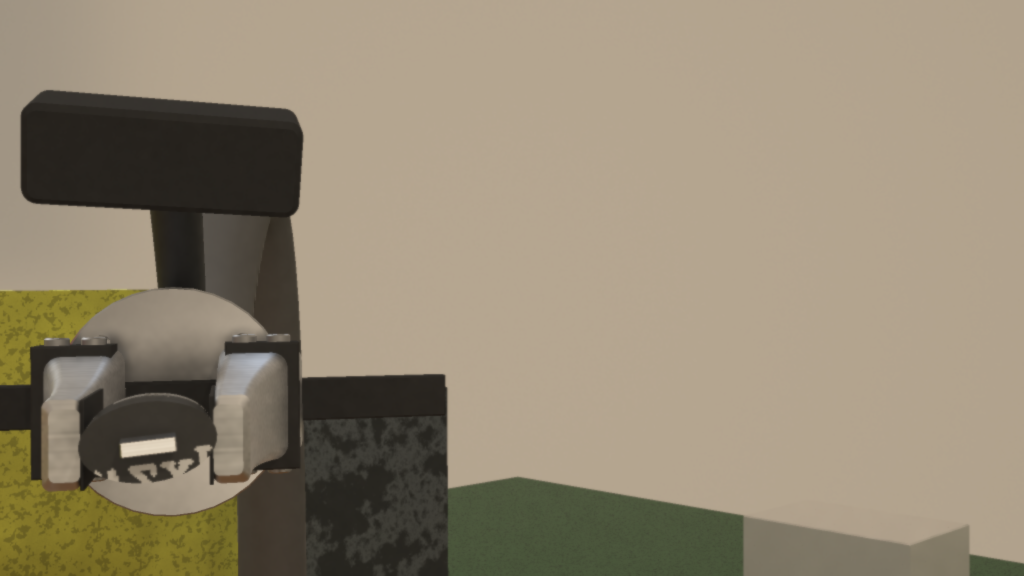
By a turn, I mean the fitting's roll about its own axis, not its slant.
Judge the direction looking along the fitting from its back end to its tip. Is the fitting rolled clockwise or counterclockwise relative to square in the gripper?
Clockwise
